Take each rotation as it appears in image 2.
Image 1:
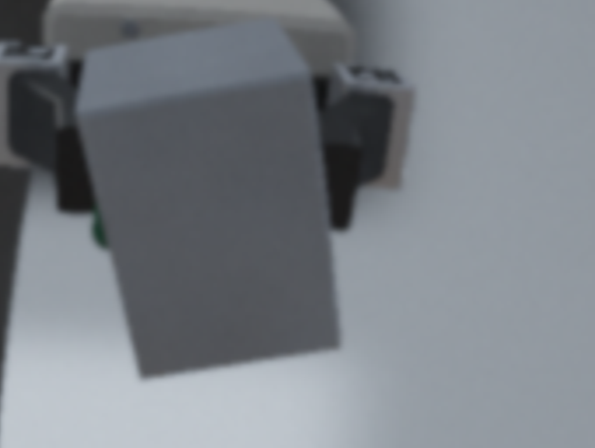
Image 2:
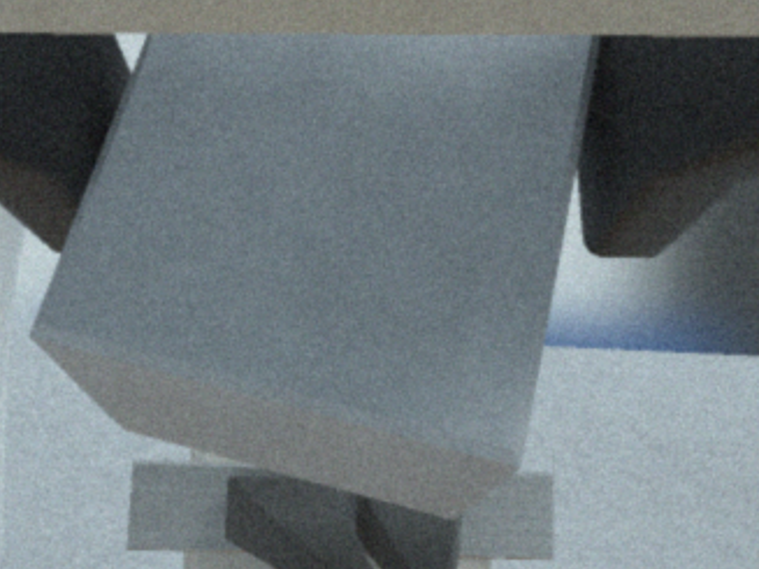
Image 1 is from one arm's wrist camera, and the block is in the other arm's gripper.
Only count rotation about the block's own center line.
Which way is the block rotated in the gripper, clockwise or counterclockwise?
Clockwise
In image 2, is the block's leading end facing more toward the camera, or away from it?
Away
